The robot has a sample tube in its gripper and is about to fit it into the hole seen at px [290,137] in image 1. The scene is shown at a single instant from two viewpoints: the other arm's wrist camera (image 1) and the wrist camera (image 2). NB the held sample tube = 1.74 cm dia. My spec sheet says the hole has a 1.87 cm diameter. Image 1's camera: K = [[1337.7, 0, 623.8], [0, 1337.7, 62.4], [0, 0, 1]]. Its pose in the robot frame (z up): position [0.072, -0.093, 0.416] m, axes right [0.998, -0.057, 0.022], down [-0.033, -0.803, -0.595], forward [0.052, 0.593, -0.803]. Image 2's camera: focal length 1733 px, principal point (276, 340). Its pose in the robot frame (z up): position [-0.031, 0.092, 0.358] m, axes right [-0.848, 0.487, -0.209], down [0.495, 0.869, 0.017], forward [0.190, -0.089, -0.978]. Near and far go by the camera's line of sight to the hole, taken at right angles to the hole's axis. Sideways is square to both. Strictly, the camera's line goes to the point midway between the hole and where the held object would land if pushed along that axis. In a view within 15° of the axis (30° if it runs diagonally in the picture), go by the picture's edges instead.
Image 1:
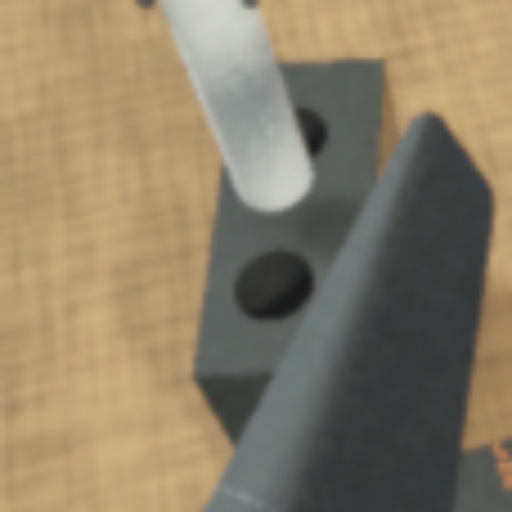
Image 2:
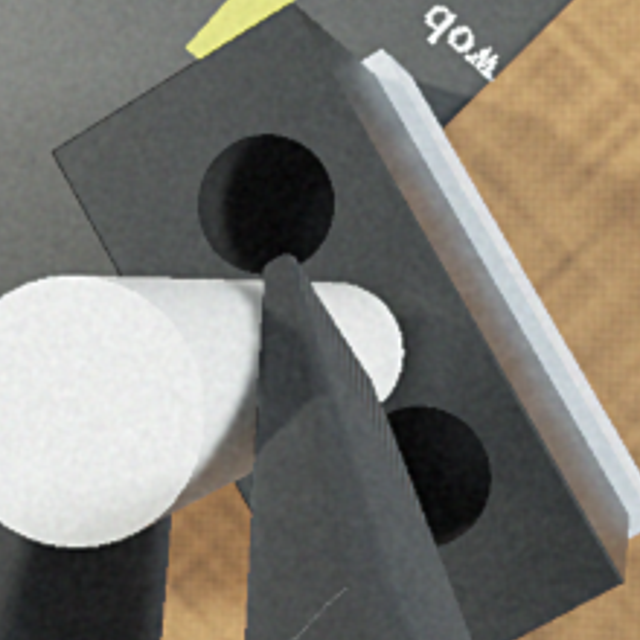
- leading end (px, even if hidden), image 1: (275, 180)
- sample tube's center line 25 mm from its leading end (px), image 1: (252, 120)
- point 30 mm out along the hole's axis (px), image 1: (267, 66)
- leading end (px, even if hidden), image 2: (334, 351)
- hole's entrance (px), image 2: (419, 477)
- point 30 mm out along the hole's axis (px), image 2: (386, 501)
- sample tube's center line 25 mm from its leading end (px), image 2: (300, 359)
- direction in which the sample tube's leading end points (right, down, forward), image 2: [0.19, -0.03, 0.98]
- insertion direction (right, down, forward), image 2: [0.21, -0.02, 0.98]
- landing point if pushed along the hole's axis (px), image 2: (348, 349)
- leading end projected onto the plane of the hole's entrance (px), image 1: (283, 202)
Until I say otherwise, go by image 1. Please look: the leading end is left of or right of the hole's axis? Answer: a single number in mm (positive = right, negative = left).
-6.7
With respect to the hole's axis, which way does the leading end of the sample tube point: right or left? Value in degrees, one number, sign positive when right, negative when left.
0
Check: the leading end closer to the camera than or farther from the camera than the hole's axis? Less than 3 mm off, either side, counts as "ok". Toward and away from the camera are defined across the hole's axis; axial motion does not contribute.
closer
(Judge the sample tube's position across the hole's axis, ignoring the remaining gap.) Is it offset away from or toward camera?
Toward
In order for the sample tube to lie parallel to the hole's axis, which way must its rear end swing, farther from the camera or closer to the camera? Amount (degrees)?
1 degree closer
